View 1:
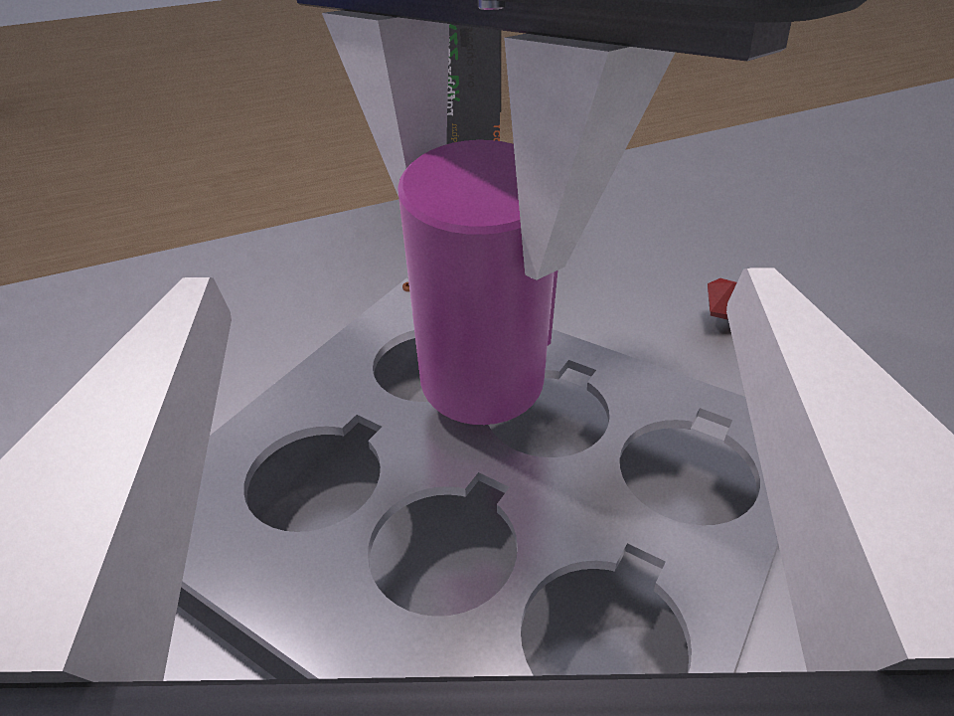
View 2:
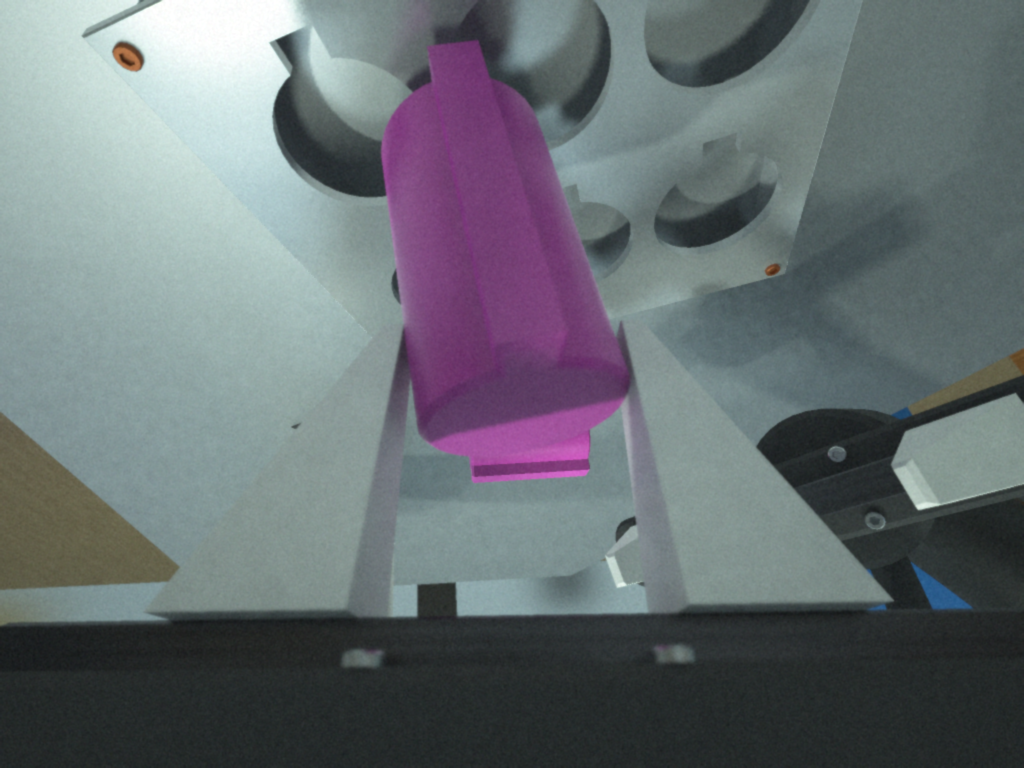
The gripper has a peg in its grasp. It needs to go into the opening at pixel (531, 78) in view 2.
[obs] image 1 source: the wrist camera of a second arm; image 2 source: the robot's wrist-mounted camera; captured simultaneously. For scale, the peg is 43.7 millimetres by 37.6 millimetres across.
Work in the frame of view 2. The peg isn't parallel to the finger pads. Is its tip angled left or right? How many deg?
11° left
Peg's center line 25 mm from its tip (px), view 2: [481, 231]
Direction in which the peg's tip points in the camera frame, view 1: [0.01, 0.67, 0.74]
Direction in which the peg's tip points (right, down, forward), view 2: [-0.21, -0.88, 0.44]
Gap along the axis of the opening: 0.92 cm
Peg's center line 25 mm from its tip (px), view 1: [481, 318]
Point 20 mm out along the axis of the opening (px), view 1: [550, 361]
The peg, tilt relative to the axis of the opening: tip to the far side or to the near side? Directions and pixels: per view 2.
Near side
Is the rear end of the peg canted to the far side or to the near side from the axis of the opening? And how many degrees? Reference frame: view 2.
5° to the far side
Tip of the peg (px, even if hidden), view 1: [482, 377]
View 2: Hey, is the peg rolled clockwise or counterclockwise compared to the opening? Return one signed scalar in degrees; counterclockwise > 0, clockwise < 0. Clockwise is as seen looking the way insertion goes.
-16
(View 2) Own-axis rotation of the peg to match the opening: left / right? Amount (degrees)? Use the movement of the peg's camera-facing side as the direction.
16° left
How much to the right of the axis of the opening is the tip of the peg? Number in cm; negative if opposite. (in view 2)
-1.83
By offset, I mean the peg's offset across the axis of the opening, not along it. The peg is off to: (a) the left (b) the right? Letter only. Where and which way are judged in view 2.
a
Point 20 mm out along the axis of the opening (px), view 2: [543, 129]
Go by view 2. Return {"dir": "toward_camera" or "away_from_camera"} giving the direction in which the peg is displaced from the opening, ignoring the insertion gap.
{"dir": "away_from_camera"}
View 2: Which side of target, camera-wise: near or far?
Far.
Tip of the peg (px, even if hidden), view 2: [462, 153]
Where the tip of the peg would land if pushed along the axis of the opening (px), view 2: [460, 130]
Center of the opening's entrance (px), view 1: [547, 410]
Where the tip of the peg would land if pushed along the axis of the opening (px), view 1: [482, 399]
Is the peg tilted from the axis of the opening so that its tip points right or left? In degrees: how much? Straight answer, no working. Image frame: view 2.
5° left
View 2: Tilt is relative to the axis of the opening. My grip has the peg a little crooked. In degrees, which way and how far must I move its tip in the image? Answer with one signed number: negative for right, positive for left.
-5°
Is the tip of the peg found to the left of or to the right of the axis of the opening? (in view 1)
Left
